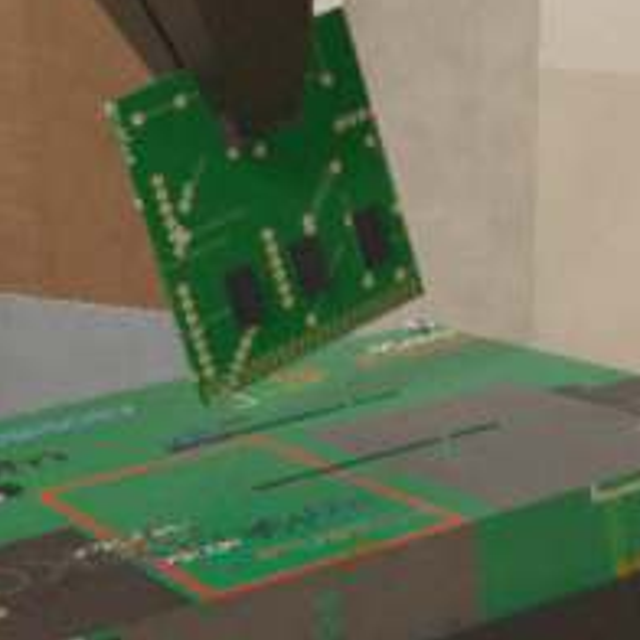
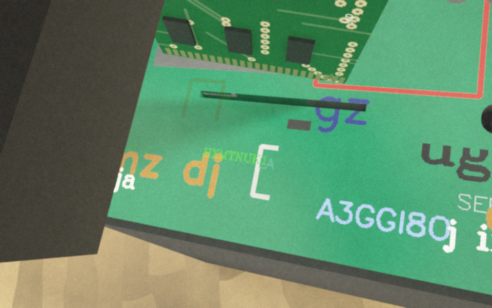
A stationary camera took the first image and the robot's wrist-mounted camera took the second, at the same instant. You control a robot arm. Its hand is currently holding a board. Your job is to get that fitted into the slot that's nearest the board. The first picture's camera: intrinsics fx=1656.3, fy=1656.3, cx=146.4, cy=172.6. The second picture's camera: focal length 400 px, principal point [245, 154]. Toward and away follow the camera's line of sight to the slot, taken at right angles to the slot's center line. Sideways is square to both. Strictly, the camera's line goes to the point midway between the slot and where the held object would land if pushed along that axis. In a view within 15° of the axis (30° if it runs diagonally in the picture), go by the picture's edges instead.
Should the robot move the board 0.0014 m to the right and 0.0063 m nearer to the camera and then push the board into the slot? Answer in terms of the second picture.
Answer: Not yet. Tilt the board's back end 11° to the left and 8° further from the camera, pivoting on its leading end. Then make that move, and slide it straight in.
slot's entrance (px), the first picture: [288, 420]
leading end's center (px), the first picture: [317, 348]
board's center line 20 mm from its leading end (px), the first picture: [286, 246]
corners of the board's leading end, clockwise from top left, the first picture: [204, 405], [418, 294], [423, 295], [209, 406]
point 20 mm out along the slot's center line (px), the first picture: [278, 312]
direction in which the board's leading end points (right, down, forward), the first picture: [0.30, 0.93, 0.23]
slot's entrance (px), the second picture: [277, 100]
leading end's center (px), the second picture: [253, 66]
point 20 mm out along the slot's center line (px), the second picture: [261, 70]
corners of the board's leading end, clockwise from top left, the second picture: [166, 48], [343, 78], [342, 84], [165, 54]
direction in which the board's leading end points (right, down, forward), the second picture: [0.04, 0.21, 0.98]
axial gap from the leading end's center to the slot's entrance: 0.0131 m
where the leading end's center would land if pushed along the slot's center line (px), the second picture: [264, 85]
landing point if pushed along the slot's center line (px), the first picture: [323, 419]
